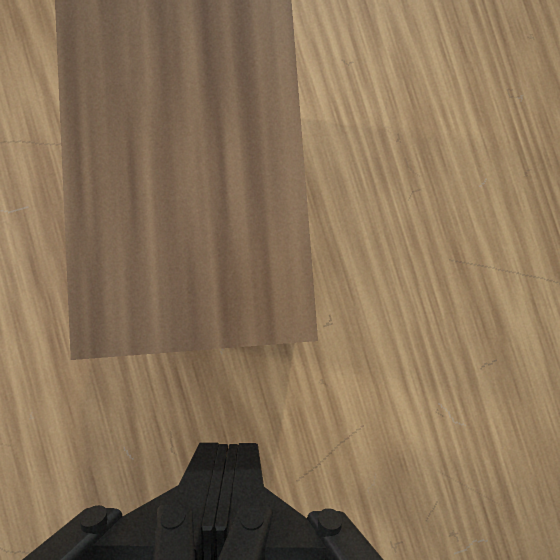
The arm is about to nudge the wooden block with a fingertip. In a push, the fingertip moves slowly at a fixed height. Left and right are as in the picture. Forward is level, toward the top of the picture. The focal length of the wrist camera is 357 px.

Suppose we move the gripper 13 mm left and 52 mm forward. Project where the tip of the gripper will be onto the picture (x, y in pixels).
(181, 281)

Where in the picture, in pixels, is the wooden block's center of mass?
(207, 201)

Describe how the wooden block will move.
It slides, and turns clockwise by about 10° (seen from above).
